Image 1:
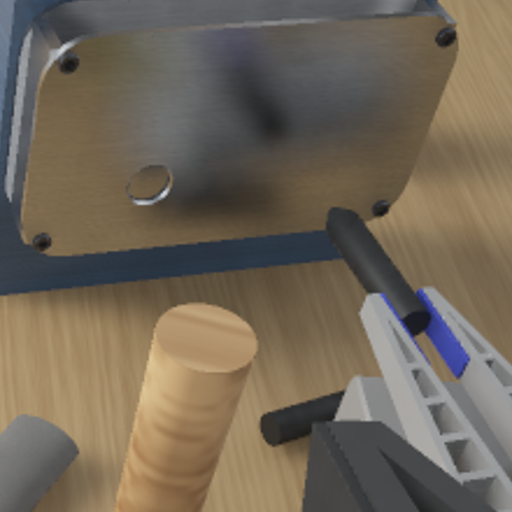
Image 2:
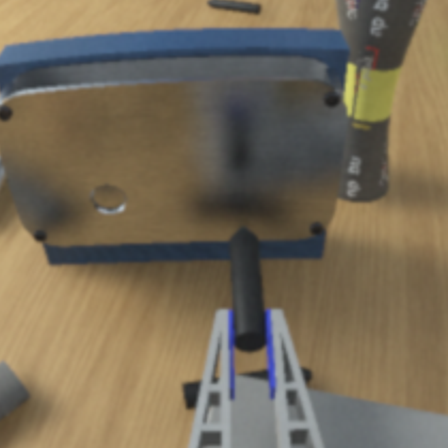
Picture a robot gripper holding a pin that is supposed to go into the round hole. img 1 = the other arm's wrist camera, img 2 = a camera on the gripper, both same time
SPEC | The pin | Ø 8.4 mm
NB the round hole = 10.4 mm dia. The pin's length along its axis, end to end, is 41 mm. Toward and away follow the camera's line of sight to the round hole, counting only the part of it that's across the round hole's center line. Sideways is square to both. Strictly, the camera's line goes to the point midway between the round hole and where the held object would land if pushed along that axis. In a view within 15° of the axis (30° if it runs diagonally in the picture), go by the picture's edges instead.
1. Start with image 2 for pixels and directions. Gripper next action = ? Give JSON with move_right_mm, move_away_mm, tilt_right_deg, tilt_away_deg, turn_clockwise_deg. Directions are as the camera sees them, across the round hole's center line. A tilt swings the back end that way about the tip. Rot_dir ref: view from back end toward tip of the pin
{"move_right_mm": -41.0, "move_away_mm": 4.5, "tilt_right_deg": 0, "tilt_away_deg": 0, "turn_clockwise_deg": 0}
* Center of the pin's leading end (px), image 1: (333, 211)
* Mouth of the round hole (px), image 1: (149, 185)
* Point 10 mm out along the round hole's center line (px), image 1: (164, 210)
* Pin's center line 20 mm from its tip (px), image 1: (370, 264)
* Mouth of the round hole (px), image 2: (108, 199)
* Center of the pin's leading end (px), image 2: (243, 230)
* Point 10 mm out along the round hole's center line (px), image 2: (104, 220)
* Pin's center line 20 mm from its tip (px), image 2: (246, 280)
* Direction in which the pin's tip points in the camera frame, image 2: [-0.01, -0.79, 0.61]
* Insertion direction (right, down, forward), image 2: [0.00, -0.79, 0.61]
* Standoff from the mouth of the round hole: 15.4 mm
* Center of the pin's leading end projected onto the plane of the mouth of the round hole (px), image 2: (241, 197)
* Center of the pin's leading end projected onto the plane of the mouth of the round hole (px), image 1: (306, 173)
